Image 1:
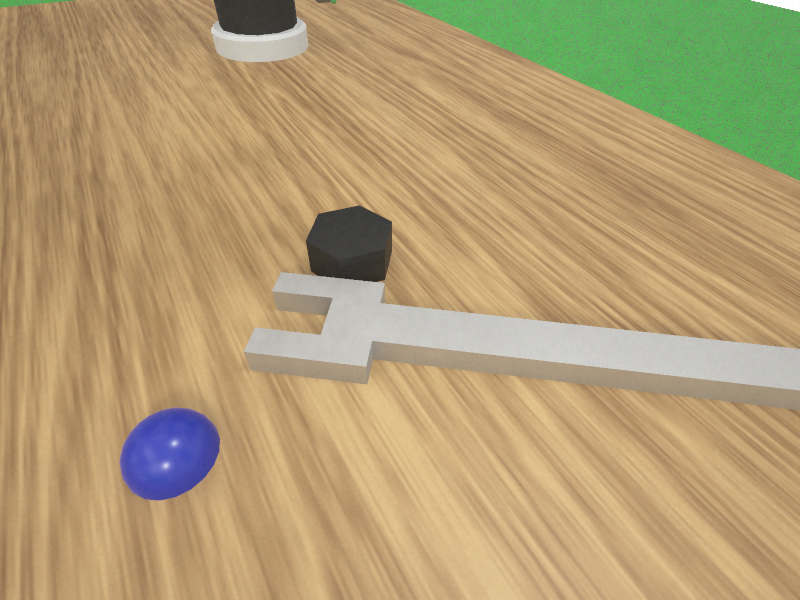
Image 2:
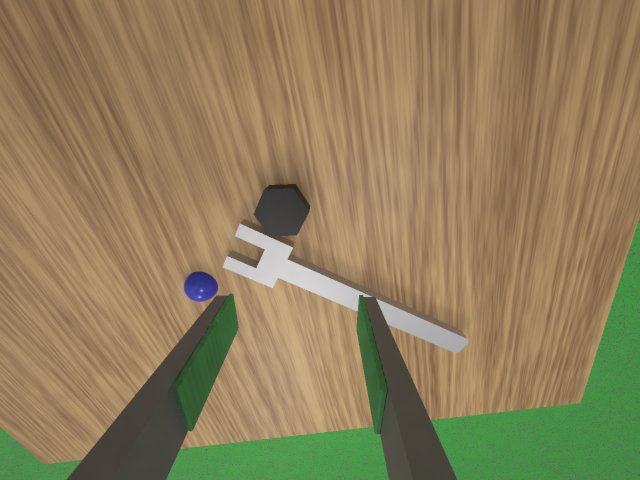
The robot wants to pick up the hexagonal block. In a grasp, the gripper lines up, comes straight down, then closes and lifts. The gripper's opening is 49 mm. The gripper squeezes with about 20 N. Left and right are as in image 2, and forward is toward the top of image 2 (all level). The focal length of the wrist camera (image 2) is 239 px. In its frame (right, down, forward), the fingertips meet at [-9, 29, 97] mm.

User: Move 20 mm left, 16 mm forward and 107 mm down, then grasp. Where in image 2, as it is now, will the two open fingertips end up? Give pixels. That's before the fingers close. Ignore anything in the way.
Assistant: [253, 205] and [315, 205]

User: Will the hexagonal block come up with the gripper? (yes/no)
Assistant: yes

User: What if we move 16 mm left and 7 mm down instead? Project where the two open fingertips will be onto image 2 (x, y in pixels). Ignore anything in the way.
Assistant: [205, 299] and [318, 300]

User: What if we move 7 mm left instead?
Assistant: [220, 310] and [341, 312]
